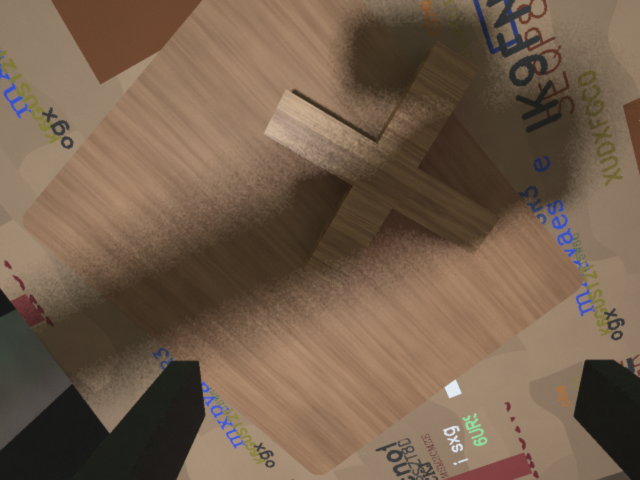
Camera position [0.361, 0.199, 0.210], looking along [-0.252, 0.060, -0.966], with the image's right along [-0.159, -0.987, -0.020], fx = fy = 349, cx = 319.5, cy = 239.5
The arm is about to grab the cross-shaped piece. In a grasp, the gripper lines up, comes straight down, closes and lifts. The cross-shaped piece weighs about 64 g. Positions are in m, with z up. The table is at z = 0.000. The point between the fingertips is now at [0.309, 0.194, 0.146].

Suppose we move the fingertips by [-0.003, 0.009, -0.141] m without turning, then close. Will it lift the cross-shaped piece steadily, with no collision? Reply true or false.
true

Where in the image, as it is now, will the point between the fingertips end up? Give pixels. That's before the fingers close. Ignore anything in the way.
[334, 239]

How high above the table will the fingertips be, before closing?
0.005 m
